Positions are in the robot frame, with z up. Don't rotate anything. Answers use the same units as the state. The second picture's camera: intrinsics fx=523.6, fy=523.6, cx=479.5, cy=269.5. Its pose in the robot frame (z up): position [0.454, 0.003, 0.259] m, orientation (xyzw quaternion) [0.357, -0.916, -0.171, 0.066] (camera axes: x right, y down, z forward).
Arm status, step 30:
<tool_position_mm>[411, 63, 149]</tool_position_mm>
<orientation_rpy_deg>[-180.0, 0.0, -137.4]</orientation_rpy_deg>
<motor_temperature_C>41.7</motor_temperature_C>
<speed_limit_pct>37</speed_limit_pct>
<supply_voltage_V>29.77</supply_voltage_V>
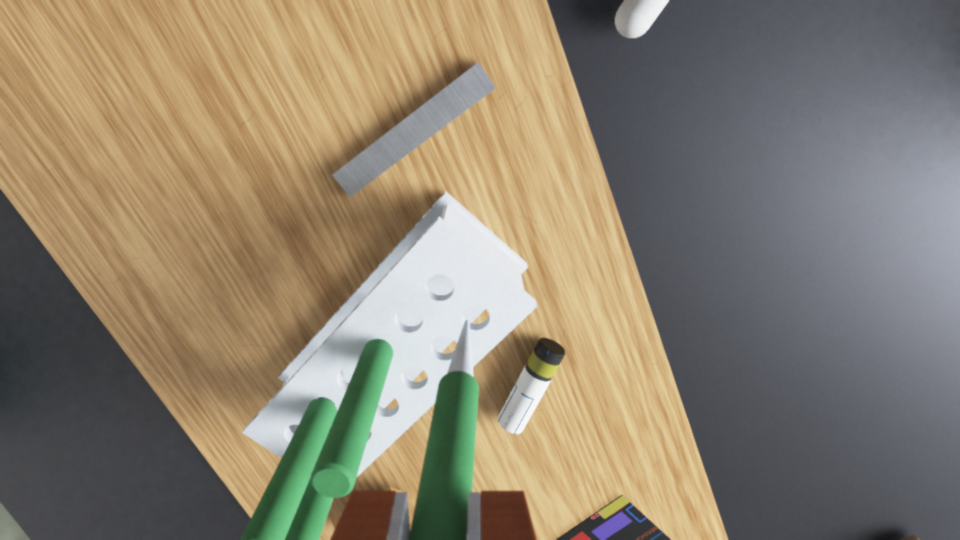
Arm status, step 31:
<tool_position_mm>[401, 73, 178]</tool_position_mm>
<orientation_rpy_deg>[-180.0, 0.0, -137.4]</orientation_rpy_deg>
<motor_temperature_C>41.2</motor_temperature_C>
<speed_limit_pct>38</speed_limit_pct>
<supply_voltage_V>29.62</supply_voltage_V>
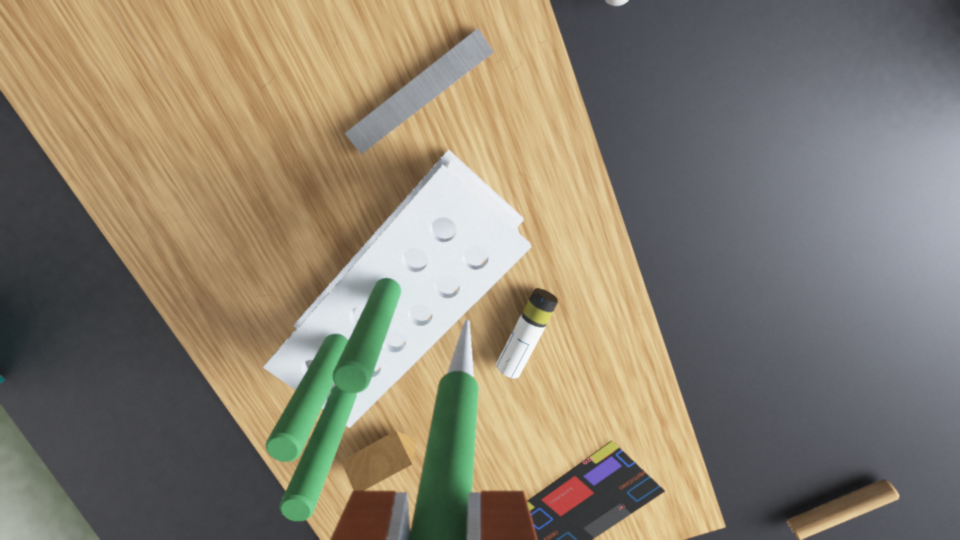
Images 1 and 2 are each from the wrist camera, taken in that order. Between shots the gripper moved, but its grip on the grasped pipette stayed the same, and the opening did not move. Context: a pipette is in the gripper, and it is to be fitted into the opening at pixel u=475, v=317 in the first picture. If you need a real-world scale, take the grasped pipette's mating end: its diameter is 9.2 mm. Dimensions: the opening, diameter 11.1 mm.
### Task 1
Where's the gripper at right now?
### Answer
[401, 73, 178]

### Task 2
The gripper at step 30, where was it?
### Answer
[411, 63, 149]
